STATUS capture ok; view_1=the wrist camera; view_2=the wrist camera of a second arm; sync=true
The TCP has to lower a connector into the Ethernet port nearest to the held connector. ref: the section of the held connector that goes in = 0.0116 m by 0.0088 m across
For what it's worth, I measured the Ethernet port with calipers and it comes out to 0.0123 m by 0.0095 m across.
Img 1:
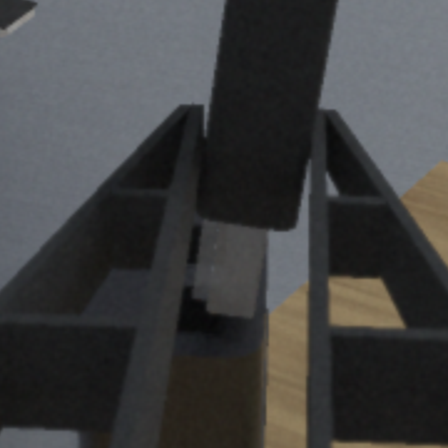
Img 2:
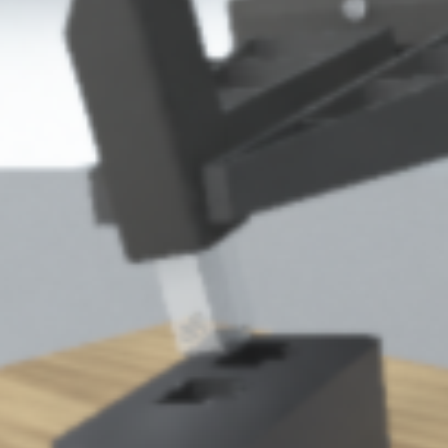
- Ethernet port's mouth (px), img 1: (195, 309)
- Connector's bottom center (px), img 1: (231, 296)
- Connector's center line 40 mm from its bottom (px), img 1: (275, 29)
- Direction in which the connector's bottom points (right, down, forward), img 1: [-0.15, 0.85, 0.50]
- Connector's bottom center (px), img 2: (217, 340)
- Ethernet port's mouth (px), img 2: (251, 354)
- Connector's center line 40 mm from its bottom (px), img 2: (144, 72)
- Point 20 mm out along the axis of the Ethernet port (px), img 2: (236, 218)
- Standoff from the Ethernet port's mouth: 2.2 mm
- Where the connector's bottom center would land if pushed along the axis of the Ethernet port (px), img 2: (218, 354)
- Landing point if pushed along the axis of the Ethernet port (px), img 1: (231, 310)

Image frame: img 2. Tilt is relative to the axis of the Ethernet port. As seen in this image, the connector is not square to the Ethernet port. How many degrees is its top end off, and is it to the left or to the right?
8.6 degrees, to the left

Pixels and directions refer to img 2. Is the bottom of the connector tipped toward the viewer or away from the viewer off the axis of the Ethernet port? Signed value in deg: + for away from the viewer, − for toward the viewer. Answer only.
+1.0

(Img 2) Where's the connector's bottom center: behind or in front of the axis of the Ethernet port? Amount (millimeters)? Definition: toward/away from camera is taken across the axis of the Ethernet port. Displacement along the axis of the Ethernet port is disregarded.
Behind, 2.1 mm

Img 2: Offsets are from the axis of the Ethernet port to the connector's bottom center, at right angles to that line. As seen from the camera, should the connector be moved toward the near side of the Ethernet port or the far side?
near

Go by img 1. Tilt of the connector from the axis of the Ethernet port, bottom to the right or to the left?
Left
